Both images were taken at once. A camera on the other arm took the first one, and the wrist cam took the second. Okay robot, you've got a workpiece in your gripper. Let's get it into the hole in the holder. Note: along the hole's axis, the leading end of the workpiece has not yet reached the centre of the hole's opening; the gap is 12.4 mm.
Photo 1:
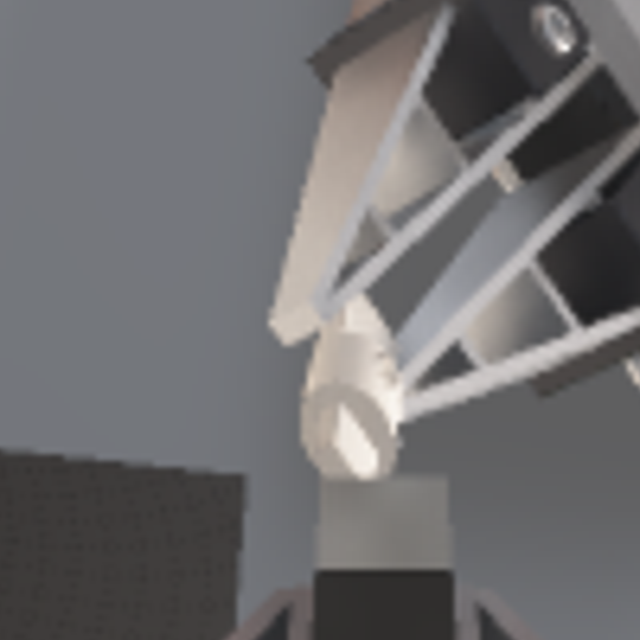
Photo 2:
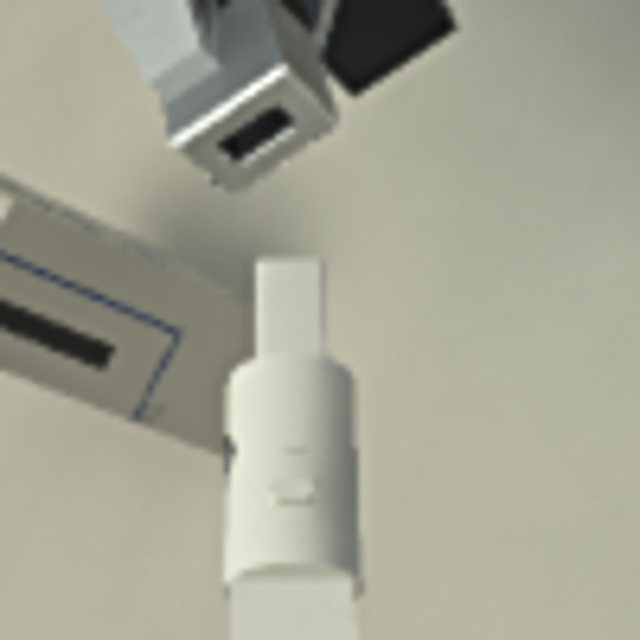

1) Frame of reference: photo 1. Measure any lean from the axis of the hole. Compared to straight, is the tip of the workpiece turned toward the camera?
Yes
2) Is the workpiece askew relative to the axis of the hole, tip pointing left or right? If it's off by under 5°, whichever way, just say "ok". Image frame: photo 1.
ok
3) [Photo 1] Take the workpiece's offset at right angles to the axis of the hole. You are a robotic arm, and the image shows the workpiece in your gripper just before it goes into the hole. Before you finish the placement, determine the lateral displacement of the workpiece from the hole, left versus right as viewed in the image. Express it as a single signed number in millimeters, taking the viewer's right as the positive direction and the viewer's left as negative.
-3.0 mm
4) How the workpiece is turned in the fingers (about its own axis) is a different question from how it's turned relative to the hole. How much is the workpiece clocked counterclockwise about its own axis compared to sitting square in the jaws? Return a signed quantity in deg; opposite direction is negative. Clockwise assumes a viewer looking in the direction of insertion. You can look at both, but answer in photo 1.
0
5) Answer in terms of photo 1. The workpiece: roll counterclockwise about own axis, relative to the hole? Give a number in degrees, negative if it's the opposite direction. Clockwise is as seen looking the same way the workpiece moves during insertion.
-35
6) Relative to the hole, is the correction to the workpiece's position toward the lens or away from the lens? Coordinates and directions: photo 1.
Toward the lens
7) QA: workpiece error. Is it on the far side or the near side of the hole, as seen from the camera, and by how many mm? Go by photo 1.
Far side, 1.4 mm
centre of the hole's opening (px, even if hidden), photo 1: (384, 550)
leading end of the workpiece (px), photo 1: (342, 478)
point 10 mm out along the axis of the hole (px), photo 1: (384, 477)
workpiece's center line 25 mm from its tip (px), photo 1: (354, 389)
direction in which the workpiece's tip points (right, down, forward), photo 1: [-0.02, 0.09, -1.00]
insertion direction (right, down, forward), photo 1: [0.00, 0.27, -0.96]
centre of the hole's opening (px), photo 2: (256, 136)
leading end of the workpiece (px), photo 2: (290, 268)
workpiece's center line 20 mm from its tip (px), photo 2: (292, 484)
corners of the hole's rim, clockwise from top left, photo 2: (215, 146), (276, 105), (297, 126), (237, 166)
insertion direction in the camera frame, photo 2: [-0.18, -0.65, 0.74]
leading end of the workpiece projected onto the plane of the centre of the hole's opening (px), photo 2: (264, 166)
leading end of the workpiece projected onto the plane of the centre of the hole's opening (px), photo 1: (338, 568)
